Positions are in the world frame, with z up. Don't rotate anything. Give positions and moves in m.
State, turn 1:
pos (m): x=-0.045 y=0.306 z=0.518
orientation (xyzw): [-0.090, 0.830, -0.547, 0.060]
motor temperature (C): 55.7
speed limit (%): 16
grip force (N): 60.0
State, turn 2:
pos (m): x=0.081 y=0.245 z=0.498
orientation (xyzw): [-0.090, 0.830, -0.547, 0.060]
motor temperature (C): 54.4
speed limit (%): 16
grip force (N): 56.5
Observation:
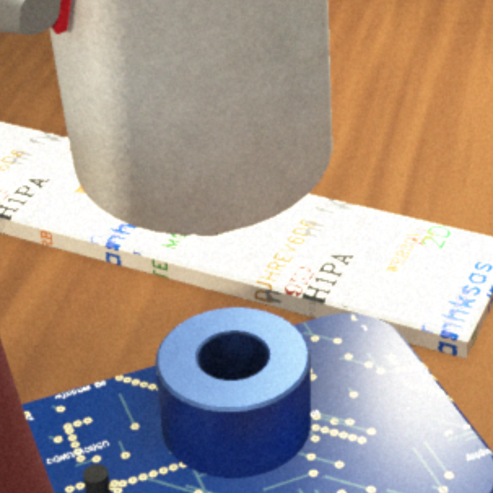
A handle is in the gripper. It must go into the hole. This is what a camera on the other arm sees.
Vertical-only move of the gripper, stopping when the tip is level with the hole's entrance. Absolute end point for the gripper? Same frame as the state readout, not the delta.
x=0.081 y=0.245 z=0.475
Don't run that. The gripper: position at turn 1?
x=-0.045 y=0.306 z=0.518
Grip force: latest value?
56.5 N
